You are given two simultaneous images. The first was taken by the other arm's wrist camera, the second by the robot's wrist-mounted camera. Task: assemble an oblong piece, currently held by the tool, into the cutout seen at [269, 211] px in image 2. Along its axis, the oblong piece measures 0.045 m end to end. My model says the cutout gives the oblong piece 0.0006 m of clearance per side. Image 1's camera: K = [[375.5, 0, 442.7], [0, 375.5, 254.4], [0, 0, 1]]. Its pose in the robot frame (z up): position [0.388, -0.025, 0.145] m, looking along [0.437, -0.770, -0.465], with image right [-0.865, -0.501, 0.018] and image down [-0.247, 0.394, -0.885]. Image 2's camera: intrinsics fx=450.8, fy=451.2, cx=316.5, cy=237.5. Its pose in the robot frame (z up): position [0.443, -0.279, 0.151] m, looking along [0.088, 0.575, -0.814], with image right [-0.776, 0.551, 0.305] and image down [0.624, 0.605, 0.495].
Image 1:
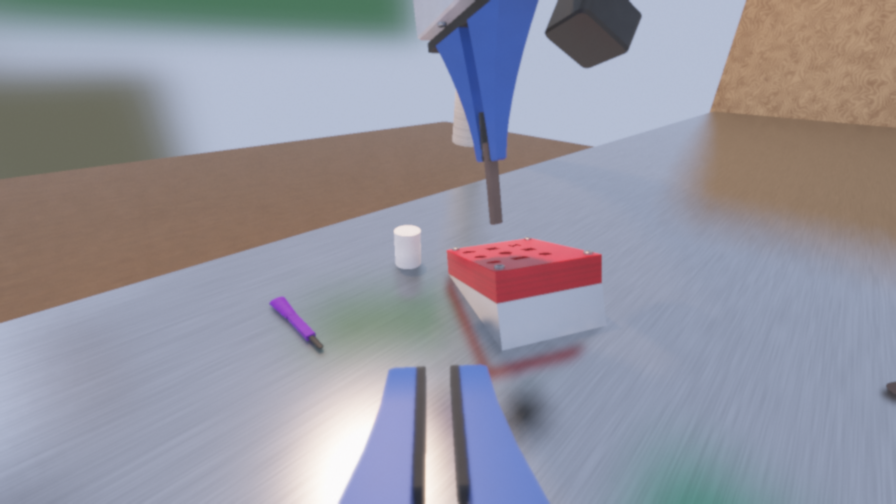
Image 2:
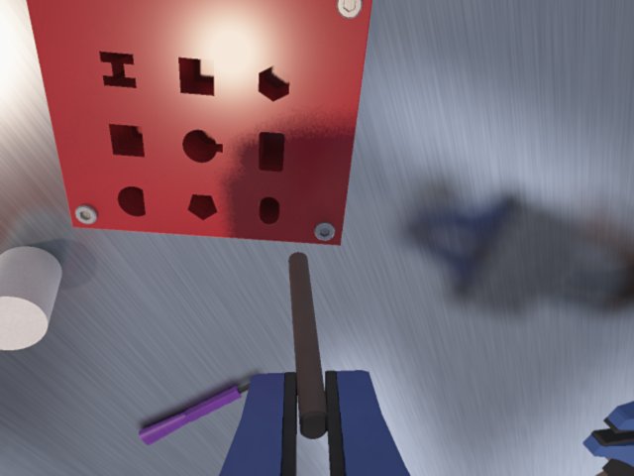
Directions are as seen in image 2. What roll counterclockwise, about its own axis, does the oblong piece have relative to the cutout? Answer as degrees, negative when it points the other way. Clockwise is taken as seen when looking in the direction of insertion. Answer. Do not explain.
5

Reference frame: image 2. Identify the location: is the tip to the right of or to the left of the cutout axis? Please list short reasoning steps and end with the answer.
Tip at [298, 263], cutout at [269, 211]
Gap along the axis ≈ 24.6 mm
Pushed straight in, it lands at [300, 218]
Its miss has a component of 31.6 px right
Scale that way ≈ 3.39 px/mm
Offset = 31.6 / 3.39 = 9.3 mm
Answer: right

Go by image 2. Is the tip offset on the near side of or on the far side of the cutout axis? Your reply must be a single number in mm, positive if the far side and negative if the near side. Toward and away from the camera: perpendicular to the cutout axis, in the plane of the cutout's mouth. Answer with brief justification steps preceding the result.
Image 2: tip at [298, 263], cutout at [269, 211]
Image 1: tip at [496, 223], cutout at [493, 262]
Let g be the gap along the axis, d the offset away from image 2's camera, and s the offset to the right in image 2
s ≈ 9.3 mm
In image 2 it looks 11.4 mm out along the axis: 0.45 g + 0.89 d - 0.07 s = 11.4
In image 1 it looks 22.0 mm out along the axis: 0.97 g - 0.09 d - 0.21 s = 22.0
Solving: g = 24.8 mm, d = 1.0 mm
Answer: 1.0

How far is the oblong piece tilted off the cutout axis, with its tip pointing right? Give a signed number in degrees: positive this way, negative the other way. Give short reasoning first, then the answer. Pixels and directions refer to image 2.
Tip at [298, 263]
30 mm back along its center line: [307, 357]
If it were straight, that would be at [294, 348]
The difference has a component of 14.5 px right
At about 5.16 px/mm, that's 14.5 / 5.16 = 2.8 mm
Its tail end leans asin(2.8 / 30) = 5° that way, so its tip points left
Answer: -5

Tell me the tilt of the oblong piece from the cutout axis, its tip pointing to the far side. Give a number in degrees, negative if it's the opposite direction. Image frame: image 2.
-4

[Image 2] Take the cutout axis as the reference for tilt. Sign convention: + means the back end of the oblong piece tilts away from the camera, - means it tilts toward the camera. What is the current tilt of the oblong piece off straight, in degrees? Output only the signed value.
+4
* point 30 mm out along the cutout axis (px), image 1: [491, 212]
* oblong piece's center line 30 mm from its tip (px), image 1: [491, 170]
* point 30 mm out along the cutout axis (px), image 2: [258, 268]
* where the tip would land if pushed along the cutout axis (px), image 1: [498, 265]
